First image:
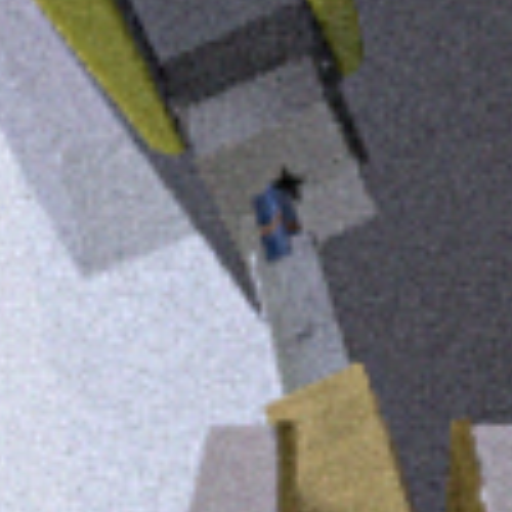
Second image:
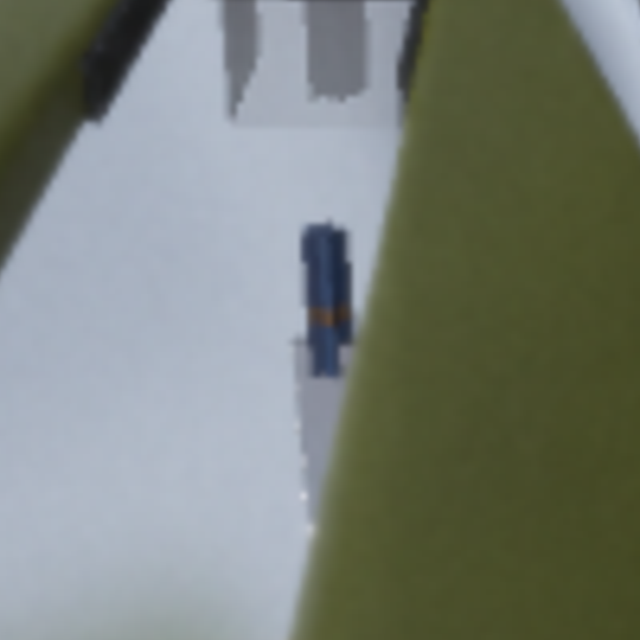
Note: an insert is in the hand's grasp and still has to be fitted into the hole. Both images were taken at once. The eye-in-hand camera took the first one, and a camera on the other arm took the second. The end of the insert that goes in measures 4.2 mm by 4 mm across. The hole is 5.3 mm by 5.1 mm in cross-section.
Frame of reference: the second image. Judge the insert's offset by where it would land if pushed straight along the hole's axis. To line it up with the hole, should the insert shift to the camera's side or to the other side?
the other side

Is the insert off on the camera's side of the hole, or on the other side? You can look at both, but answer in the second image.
the camera's side

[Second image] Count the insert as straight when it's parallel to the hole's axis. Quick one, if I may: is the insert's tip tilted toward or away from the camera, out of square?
Away

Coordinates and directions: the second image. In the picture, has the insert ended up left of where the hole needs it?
Yes
